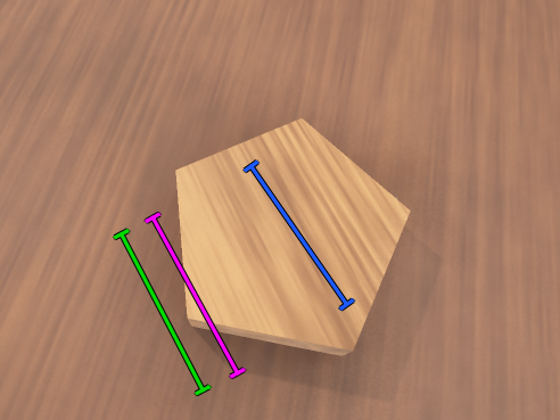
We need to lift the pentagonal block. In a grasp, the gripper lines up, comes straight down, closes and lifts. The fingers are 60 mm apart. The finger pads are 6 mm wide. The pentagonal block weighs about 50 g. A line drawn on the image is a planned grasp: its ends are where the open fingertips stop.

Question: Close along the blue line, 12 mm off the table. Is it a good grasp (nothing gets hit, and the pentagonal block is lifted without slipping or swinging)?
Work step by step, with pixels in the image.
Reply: Open fingertips: (251, 166) and (346, 304)
Way in: a finger hits the pentagonal block at (358, 303).
Answer: No
